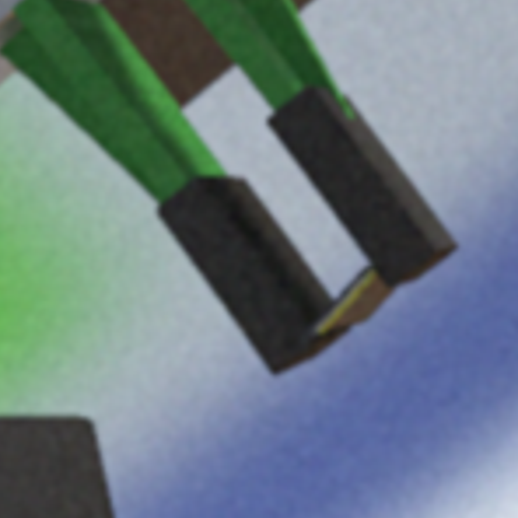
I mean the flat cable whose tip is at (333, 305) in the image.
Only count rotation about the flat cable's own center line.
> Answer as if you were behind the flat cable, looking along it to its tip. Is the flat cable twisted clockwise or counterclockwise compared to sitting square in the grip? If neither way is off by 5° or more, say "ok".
clockwise
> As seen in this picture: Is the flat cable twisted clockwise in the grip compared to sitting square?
no
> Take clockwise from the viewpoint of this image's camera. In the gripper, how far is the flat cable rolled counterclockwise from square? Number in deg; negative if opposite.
10
